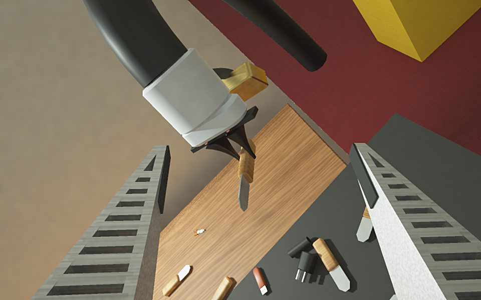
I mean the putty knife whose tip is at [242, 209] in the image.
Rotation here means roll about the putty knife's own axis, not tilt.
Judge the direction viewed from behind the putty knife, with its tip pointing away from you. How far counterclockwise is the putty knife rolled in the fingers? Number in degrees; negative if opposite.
17
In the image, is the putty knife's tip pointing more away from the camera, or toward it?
Toward
